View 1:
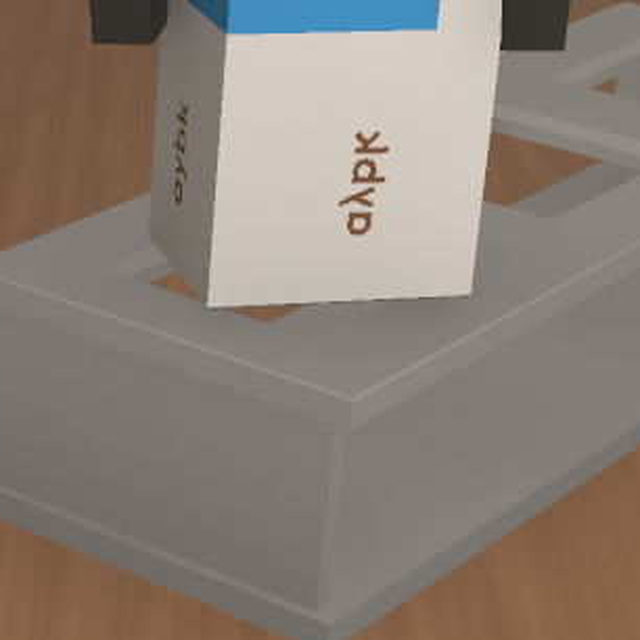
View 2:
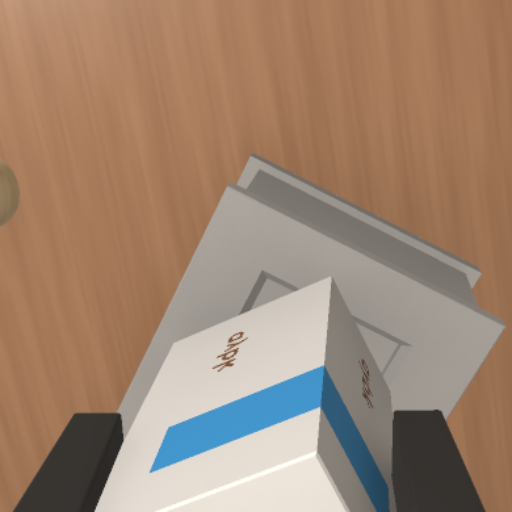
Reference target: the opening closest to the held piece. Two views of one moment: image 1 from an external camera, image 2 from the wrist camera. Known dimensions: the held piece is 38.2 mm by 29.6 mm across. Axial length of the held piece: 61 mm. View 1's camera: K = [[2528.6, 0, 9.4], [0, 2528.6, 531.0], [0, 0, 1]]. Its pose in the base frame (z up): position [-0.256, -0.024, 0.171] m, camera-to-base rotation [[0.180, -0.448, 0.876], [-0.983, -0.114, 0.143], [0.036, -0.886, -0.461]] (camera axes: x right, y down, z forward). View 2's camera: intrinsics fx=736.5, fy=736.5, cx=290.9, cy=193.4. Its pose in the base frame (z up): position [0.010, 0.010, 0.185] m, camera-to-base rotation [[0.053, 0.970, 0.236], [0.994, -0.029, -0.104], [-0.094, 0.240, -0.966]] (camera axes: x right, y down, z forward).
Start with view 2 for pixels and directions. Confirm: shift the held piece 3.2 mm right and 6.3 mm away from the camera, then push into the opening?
No. Roll the held piece 37 deg counterclockwise, as seen from its back end. Then make that move, and push it straight in.
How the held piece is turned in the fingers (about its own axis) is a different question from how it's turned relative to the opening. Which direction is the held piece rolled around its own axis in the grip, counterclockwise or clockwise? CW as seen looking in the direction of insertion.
Counterclockwise
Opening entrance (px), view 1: (296, 260)
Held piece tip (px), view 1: (305, 267)
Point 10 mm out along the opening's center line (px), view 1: (303, 195)
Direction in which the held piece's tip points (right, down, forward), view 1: [-0.03, 0.90, 0.43]
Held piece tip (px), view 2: (281, 366)
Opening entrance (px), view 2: (291, 391)
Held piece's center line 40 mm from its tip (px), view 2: (258, 486)
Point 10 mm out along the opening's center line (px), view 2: (287, 414)
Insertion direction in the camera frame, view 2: [0.09, -0.24, 0.97]
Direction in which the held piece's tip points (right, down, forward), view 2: [0.08, -0.27, 0.96]
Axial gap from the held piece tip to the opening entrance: 1.7 mm
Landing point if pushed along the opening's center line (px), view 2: (282, 362)
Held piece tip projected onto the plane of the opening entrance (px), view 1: (304, 278)
